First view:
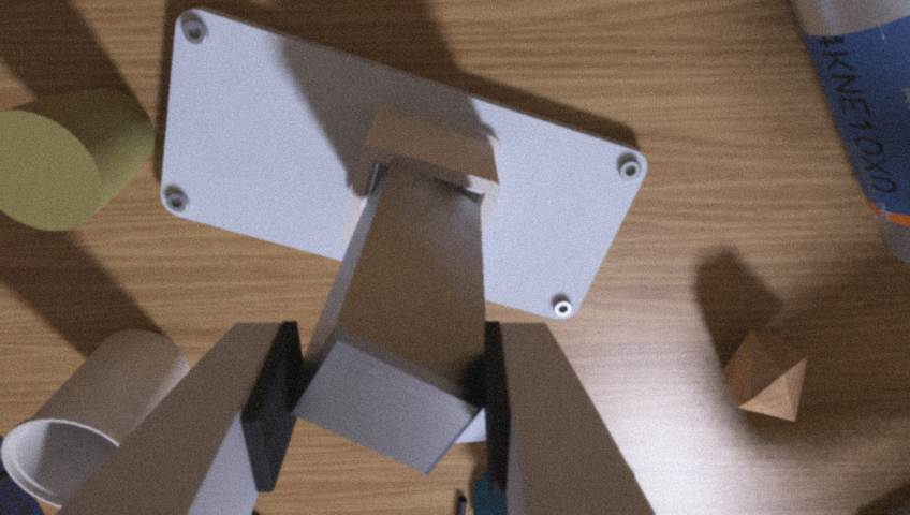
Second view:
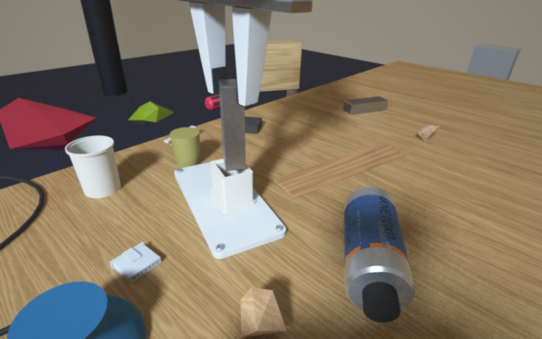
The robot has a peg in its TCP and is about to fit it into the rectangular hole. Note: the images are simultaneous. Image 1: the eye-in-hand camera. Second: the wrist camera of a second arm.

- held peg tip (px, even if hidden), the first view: (420, 207)
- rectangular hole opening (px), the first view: (417, 215)
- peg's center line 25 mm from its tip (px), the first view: (412, 256)
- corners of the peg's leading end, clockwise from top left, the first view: (397, 160), (473, 205), (442, 250), (368, 209)
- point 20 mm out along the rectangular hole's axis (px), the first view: (412, 254)
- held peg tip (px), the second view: (234, 164)
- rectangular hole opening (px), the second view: (231, 166)
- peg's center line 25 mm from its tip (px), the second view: (233, 137)
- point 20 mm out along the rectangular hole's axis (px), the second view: (230, 145)
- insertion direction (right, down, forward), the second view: [-0.03, 0.86, 0.51]
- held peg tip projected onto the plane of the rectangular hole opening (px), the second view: (234, 166)
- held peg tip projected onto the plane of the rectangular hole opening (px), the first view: (421, 204)
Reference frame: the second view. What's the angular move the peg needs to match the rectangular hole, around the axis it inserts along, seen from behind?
14 degrees counterclockwise
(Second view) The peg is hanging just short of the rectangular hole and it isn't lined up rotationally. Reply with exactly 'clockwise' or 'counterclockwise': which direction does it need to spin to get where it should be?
counterclockwise
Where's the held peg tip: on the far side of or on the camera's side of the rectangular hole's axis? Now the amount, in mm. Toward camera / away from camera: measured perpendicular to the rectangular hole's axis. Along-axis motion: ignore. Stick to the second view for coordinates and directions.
1.1 mm to the far side
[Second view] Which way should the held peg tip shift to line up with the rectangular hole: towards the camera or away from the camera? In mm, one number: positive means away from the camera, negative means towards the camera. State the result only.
-1.1
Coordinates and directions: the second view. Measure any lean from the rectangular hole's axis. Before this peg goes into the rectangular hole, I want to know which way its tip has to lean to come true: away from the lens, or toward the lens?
Away from the lens
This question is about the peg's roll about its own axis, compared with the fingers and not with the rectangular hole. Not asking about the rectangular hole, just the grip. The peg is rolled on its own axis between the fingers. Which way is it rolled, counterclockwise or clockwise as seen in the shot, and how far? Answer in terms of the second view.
Clockwise, 31°
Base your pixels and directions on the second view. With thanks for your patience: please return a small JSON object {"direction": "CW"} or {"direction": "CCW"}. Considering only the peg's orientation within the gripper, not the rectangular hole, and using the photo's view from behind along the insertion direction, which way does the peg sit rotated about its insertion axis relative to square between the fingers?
{"direction": "CW"}
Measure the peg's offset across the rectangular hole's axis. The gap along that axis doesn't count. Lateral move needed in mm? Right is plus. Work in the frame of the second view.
-2.8 mm
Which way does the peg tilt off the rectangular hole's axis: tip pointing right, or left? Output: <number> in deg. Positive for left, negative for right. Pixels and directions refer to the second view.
0
